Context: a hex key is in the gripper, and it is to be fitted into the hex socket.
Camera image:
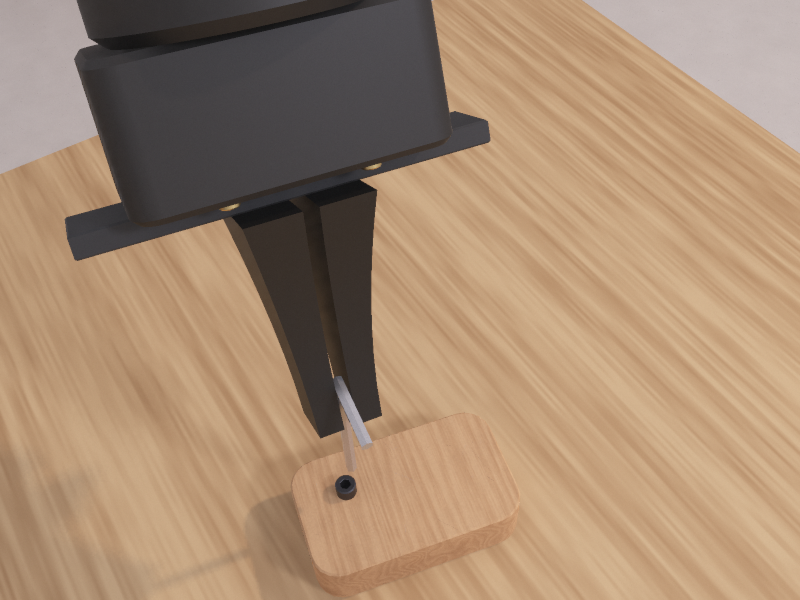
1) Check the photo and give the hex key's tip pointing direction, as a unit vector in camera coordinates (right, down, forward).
[0.02, 0.55, 0.83]
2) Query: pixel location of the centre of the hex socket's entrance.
[345, 483]
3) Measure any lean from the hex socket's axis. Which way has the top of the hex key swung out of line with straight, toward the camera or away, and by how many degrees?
Toward the camera, 5°
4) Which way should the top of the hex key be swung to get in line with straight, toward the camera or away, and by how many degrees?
Away from the camera, 5°
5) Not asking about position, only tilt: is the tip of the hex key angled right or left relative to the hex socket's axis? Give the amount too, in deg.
0 degrees
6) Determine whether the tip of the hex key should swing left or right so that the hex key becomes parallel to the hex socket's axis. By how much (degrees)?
0 degrees
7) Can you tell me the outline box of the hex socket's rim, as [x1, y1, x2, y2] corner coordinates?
[340, 479, 350, 488]
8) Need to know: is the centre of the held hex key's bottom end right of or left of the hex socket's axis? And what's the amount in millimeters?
Right, 2.9 mm
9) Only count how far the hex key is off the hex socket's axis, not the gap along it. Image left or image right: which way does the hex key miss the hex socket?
Image right
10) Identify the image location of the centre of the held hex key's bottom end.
[351, 467]
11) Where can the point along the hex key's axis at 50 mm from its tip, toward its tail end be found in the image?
[340, 393]
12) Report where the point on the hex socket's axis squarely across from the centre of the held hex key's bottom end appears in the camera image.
[341, 463]
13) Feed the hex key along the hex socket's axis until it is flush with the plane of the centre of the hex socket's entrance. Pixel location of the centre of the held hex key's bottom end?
[354, 487]
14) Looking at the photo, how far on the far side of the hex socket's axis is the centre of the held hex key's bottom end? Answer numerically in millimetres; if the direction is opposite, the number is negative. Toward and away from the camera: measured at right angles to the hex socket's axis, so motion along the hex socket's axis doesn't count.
-2.1
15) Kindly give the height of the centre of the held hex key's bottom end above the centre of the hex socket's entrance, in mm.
14.0 mm
